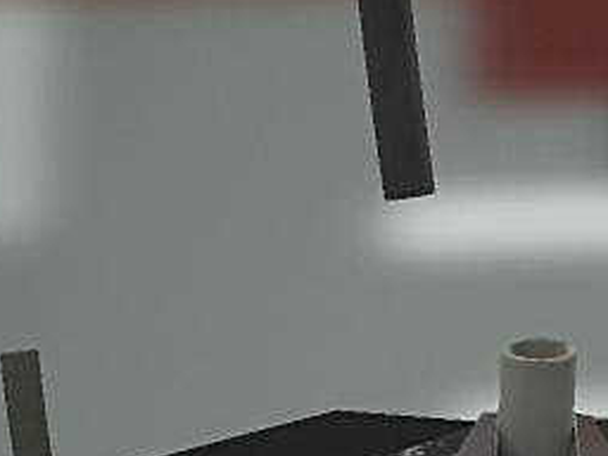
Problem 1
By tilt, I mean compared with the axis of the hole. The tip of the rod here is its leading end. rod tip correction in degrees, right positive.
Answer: -8

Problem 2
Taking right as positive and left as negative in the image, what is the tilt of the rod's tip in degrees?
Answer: 8°

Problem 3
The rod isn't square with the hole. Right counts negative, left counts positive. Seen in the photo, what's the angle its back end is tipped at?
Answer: 8°

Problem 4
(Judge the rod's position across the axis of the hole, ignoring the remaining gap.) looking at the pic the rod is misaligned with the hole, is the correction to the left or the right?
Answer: to the right

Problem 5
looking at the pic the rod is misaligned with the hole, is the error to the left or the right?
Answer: to the left

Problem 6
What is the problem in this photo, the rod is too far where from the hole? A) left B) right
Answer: A

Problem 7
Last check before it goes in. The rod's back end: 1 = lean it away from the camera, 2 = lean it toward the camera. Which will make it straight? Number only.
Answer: 2

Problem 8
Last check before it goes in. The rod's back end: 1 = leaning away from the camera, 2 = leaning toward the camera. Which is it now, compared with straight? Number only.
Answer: 1

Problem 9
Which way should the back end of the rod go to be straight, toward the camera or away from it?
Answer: Toward the camera, by 3°.

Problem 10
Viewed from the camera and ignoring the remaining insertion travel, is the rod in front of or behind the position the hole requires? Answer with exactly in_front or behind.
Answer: behind

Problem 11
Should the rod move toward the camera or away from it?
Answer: toward
